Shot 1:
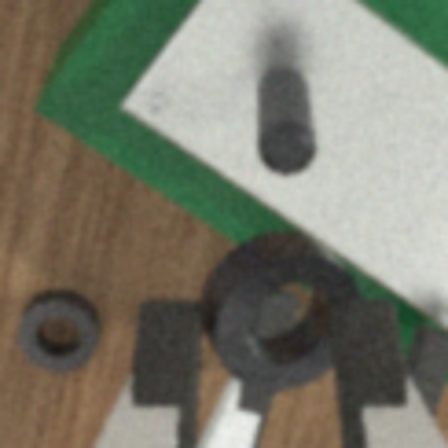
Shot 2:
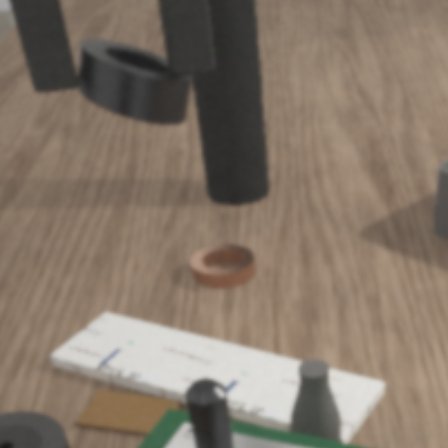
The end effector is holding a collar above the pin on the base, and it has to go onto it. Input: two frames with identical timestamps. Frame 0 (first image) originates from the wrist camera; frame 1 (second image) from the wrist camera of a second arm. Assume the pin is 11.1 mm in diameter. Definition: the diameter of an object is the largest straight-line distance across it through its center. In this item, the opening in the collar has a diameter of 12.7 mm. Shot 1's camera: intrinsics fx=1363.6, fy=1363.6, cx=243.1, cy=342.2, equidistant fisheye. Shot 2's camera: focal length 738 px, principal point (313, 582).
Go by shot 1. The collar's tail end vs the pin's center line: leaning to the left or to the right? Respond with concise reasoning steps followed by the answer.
Leading end at (270, 298)
10 mm back along its center line: (296, 333)
If it were straight, that would be at (271, 334)
The difference has a component of 24.4 px to the right
At about 7.38 px/mm, that's 24.4 / 7.38 = 3.3 mm
Its tail end leans asin(3.3 / 10) = 19° that way, so its leading end points to the left
Answer: Right

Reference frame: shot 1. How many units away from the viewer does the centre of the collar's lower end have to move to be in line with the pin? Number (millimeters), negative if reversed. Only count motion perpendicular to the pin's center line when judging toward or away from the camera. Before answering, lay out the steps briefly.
Shot 1: leading end at (270, 298), pin at (287, 152)
Shot 2: leading end at (132, 104), pin at (204, 385)
Let g be the gap along the axis, d the offset away from shot 1's camera, and s the offset to the right in shot 1
s ≈ -4.0 mm
In shot 1 it looks 20.4 mm out along the axis: 0.39 g + 0.92 d + 0.02 s = 20.4
In shot 2 it looks 56.5 mm out along the axis: 0.83 g - 0.54 d + 0.09 s = 56.5
Solving: g = 65.0 mm, d = -5.3 mm
Answer: 5.3

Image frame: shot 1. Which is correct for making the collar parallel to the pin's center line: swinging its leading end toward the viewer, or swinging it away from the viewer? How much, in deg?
Away, 2°

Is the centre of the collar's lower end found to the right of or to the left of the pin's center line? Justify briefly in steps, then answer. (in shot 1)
Leading end at (270, 298), pin at (287, 152)
Gap along the axis ≈ 64.8 mm
Pushed straight on, it lands at (264, 127)
Its miss has a component of 21.8 px to the left
Scale that way ≈ 5.41 px/mm
Offset = 21.8 / 5.41 = 4.0 mm
Answer: Left
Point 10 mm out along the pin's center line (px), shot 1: (289, 174)
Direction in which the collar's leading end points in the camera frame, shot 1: [-0.33, -0.49, 0.80]
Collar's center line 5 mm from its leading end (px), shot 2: (136, 76)
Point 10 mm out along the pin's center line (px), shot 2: (198, 352)
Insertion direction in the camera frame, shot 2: [0.03, 0.65, 0.76]
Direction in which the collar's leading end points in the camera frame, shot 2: [-0.29, 0.69, 0.66]
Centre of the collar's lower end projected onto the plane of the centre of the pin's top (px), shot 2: (185, 378)
